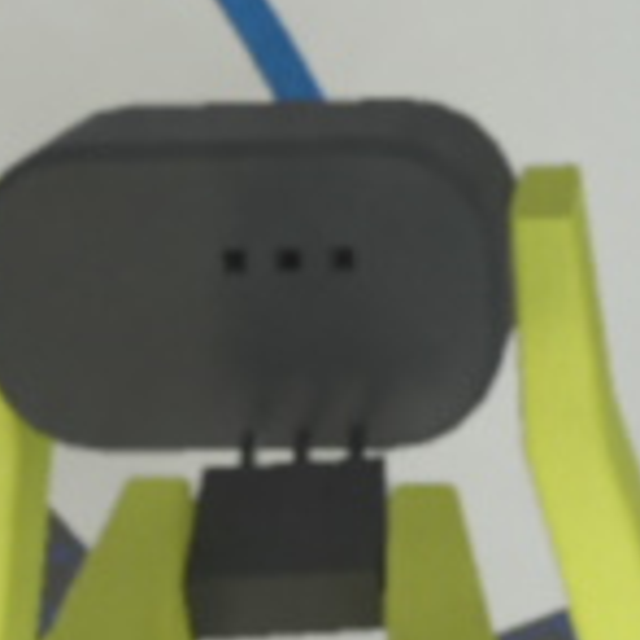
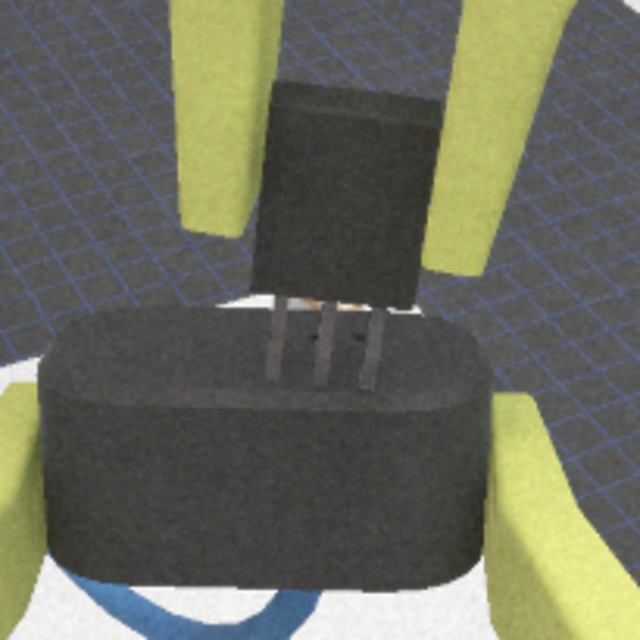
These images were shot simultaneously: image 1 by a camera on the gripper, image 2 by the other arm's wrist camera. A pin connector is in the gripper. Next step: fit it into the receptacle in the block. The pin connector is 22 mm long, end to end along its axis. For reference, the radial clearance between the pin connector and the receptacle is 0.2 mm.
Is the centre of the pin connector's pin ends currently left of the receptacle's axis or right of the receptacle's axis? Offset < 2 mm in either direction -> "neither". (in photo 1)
neither
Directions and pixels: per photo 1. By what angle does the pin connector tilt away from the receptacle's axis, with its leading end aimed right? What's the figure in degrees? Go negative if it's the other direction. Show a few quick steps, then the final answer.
Leading end at [304, 435]
20 mm back along its center line: [285, 592]
If it were straight, that would be at [244, 543]
The difference has a component of 39.0 px right
At about 17.15 px/mm, that's 39.0 / 17.15 = 2.3 mm
Its back end leans asin(2.3 / 20) = 7° that way, so its leading end points left
=> -7
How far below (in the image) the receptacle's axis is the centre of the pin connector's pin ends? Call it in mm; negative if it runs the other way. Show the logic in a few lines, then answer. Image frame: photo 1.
Leading end at [304, 435], receptacle at [288, 260]
Gap along the axis ≈ 0.6 mm
Pushed straight in, it lands at [306, 432]
Its miss has a component of 170.8 px down in the image
Scale that way ≈ 15.02 px/mm
Offset = 170.8 / 15.02 = 11.4 mm
=> 11.4
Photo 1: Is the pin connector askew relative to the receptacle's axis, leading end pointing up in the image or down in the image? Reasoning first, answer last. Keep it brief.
Leading end at [304, 435]
20 mm back along its center line: [285, 592]
If it were straight, that would be at [244, 543]
The difference has a component of 50.4 px down in the image
At about 16.33 px/mm, that's 50.4 / 16.33 = 3.1 mm
Its back end leans asin(3.1 / 20) = 9° that way, so its leading end points up in the image
=> up
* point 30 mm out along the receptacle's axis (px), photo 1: [183, 398]
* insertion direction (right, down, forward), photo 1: [0.12, -0.37, 0.92]
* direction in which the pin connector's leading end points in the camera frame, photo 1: [0.01, -0.51, 0.86]
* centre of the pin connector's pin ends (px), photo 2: [319, 380]
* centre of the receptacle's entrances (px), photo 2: [319, 336]
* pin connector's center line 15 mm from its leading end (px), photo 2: [345, 191]
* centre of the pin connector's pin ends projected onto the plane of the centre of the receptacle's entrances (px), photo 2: [319, 388]
